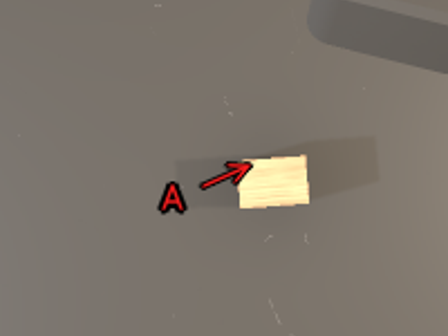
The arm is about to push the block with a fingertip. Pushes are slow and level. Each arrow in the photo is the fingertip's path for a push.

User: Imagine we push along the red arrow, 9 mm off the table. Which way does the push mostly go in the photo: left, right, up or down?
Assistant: right

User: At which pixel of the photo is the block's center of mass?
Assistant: [272, 181]

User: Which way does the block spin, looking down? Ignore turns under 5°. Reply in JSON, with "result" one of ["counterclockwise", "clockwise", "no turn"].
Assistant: {"result": "clockwise"}
